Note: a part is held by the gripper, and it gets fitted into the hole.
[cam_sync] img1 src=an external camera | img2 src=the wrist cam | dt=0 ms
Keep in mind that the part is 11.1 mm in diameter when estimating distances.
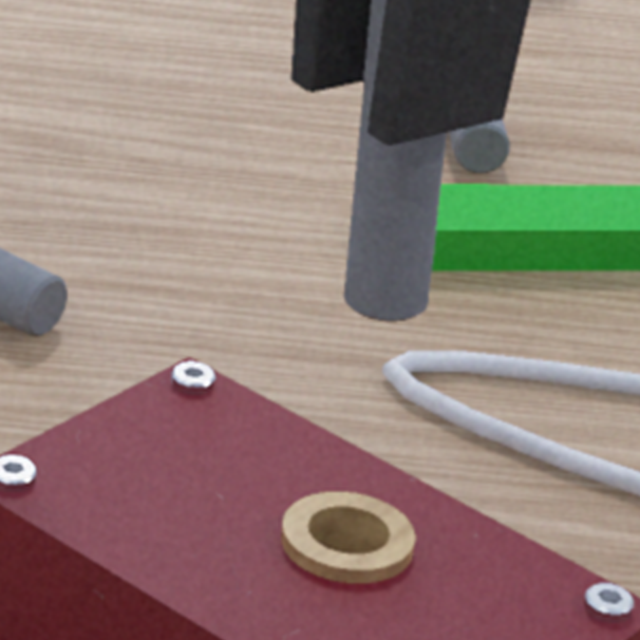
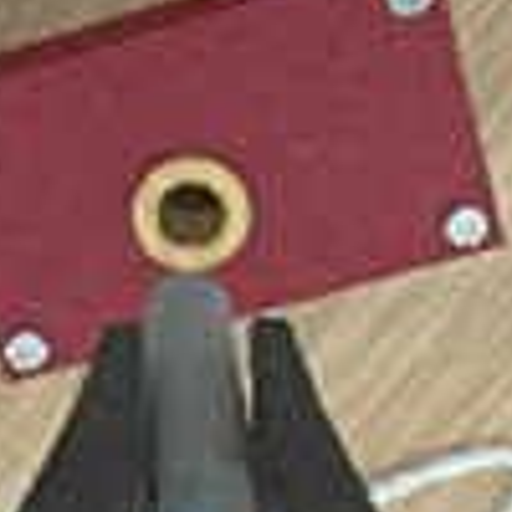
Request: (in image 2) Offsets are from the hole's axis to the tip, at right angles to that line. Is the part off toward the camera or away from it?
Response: away
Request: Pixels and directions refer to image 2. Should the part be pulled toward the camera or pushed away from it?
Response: pulled
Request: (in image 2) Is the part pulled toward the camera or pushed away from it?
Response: pushed
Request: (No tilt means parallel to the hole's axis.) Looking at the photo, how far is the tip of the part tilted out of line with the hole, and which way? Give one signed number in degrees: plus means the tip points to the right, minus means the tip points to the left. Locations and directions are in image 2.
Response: -3°
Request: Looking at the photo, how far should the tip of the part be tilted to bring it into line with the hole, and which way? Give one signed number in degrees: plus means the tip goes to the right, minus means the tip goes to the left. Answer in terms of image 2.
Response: 3°
